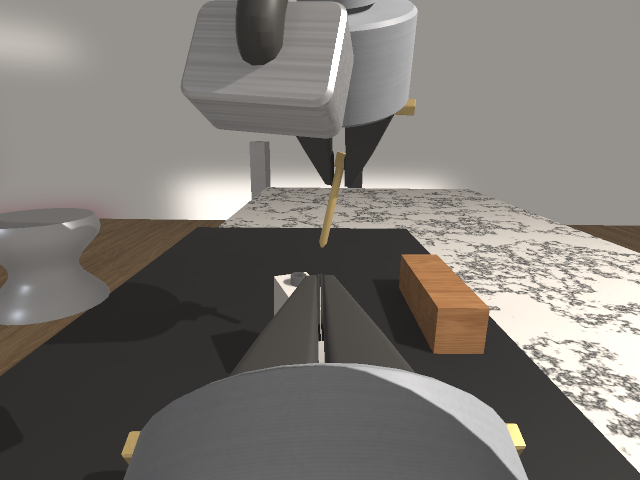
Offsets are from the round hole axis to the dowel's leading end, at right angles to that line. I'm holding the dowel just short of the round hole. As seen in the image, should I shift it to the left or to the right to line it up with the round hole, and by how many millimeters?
To the left, 16.1 mm
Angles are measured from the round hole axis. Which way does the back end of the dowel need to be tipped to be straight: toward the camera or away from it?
The back end needs to be tipped toward the camera.
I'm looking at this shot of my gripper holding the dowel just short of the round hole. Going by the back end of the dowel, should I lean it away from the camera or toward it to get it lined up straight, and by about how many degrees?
Toward the camera, 4°
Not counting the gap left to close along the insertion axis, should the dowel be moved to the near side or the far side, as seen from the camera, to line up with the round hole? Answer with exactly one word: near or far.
near
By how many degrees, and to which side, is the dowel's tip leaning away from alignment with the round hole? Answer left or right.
10 degrees, left
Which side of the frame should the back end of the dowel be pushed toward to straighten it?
Left
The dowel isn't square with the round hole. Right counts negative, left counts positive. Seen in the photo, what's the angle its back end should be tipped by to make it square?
10°
